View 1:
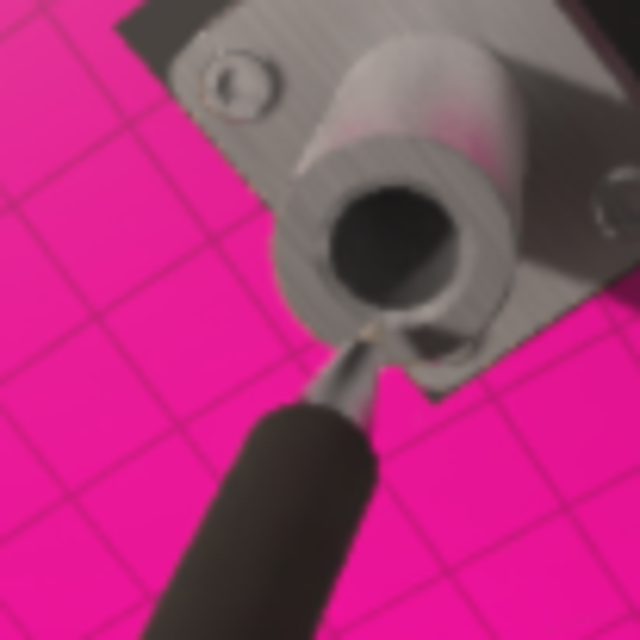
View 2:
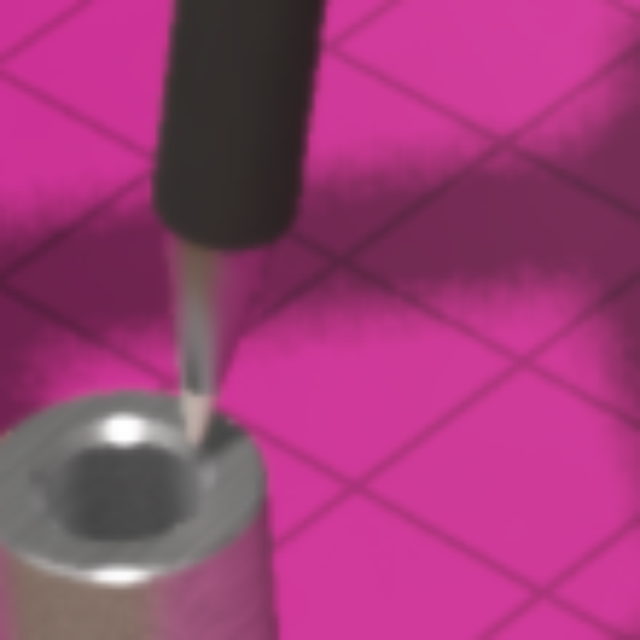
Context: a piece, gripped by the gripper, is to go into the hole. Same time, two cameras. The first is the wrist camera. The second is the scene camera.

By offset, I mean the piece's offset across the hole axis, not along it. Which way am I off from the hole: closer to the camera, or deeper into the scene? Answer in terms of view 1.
Deeper into the scene.
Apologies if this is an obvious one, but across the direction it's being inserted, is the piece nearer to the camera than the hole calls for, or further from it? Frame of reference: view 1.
further
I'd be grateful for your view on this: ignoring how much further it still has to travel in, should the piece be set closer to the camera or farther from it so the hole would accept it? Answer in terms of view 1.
closer
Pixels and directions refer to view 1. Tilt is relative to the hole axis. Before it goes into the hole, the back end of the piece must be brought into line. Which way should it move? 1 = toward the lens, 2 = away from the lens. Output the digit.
1
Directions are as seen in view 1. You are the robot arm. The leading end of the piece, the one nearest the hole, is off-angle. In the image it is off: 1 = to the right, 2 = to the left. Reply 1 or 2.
1
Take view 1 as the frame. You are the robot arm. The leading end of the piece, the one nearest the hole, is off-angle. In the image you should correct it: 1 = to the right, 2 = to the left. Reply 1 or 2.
2
